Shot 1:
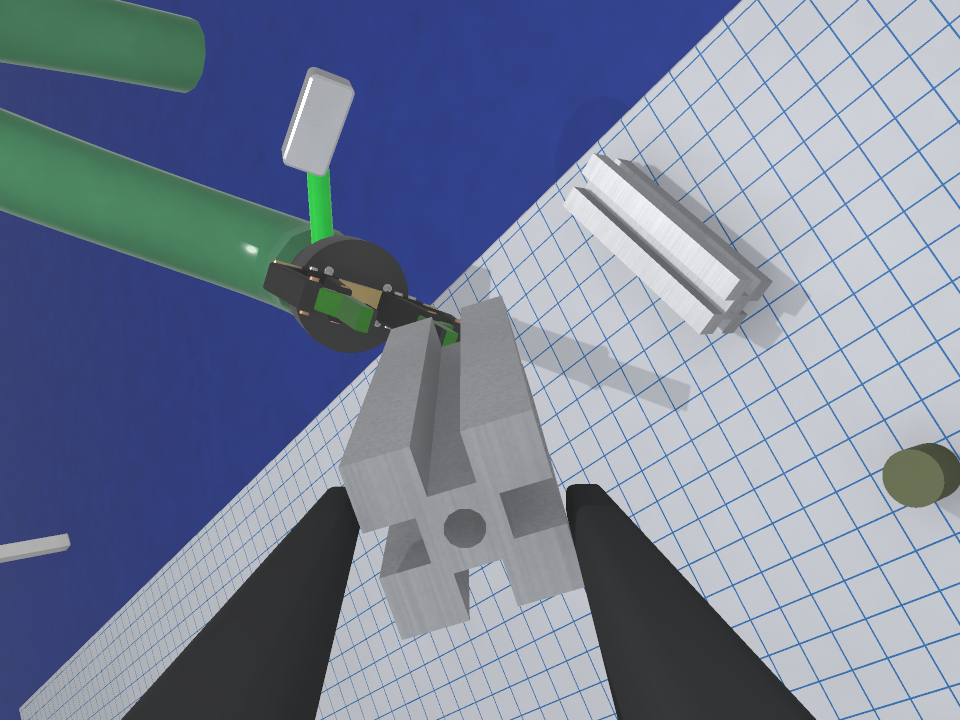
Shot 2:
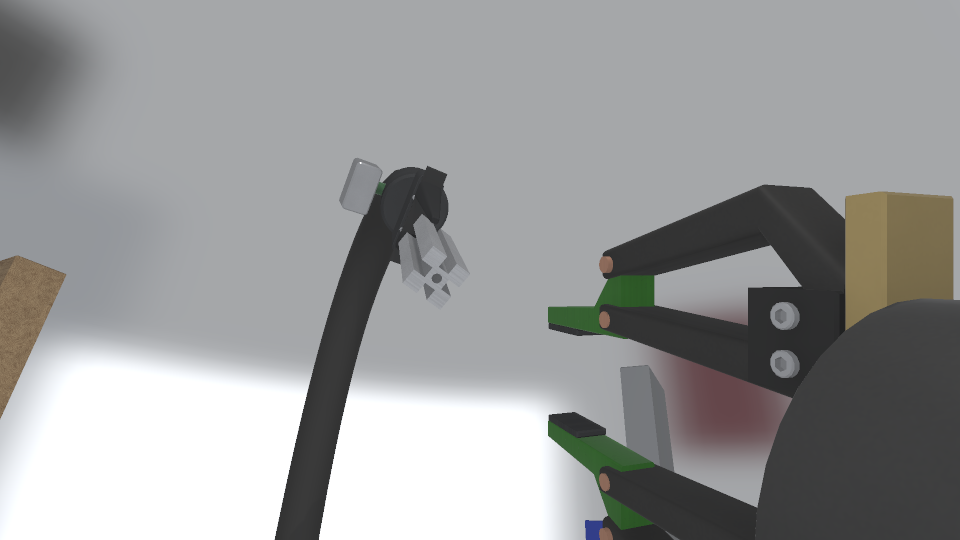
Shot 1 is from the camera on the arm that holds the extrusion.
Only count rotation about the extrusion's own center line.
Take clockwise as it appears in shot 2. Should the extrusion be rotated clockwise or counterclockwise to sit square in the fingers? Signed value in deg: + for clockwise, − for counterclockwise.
-17
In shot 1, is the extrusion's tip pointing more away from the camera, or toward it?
away
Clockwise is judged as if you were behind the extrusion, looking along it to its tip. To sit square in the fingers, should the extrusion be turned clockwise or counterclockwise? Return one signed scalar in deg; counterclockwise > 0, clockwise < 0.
-17
